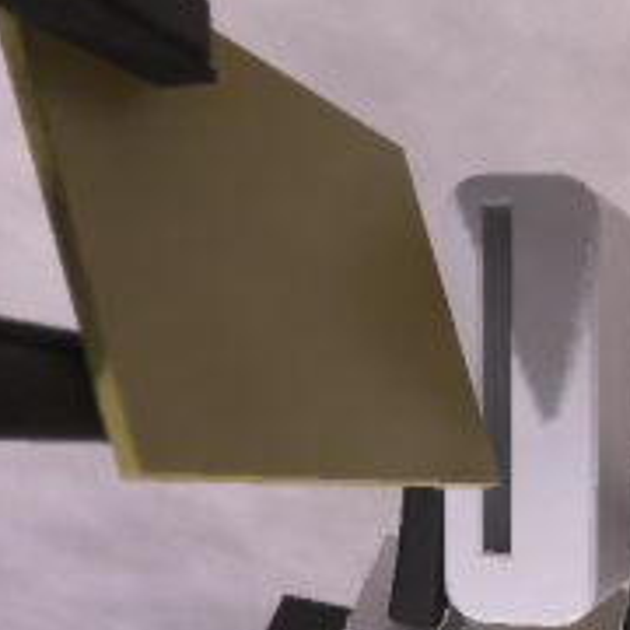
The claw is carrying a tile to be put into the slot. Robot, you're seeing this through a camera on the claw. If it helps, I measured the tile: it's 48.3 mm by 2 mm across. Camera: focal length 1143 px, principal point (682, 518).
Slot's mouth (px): (495, 381)
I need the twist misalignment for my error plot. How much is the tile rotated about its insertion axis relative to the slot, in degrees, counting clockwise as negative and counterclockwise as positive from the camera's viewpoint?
19°
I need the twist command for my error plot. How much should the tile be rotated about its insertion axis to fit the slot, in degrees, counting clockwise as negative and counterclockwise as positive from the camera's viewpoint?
-19°
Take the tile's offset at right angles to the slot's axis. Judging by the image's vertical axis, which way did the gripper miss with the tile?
Up
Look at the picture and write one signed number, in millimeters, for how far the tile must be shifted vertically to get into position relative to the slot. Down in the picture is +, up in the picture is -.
+8.2 mm
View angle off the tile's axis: 27°
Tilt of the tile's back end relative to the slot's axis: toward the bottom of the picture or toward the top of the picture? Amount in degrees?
5° up
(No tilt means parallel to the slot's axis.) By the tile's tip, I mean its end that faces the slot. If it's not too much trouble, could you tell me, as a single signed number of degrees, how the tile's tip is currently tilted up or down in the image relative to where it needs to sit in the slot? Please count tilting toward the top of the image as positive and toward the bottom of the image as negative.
-5°
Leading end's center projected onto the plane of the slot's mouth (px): (472, 321)
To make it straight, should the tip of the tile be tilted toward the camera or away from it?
The tip should be tilted 4° away from the camera.
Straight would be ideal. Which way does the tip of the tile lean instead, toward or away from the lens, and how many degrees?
Toward the lens, 4°
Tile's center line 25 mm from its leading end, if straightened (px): (365, 303)
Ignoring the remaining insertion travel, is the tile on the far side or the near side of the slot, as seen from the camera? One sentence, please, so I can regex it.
It is on the far side.
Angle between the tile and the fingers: 0°
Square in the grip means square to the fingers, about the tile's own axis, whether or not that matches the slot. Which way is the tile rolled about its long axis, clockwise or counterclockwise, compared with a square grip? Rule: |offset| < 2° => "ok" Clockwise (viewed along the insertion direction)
Counterclockwise
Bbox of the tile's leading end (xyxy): [391, 149, 502, 487]
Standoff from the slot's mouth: 10.3 mm
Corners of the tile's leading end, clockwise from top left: (391, 154), (403, 149), (502, 483), (488, 487)
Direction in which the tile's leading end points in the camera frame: [0.23, -0.02, 0.97]
